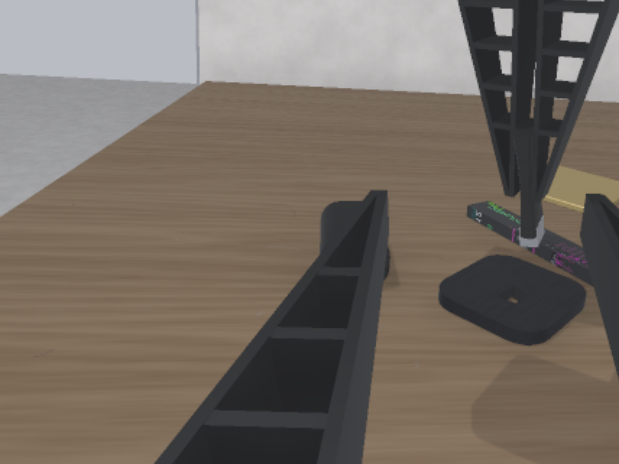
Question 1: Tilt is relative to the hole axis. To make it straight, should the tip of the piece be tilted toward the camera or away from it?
The tip should be tilted 18° toward the camera.
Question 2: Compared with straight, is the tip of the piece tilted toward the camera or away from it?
The tip is tilted 18° away from the camera.
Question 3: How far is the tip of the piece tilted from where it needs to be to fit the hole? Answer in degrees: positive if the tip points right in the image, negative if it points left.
+8°
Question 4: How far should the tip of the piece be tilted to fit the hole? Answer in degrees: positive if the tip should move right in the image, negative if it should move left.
-8°
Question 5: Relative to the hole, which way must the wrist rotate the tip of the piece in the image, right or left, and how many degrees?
Left, 8 degrees
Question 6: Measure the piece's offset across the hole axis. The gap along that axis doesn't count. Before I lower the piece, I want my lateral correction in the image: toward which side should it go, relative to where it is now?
The left.
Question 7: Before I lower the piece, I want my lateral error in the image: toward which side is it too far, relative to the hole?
The right.
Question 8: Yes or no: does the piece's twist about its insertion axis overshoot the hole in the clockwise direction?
No
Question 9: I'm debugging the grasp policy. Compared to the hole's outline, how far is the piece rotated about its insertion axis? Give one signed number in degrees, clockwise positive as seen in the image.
-13°
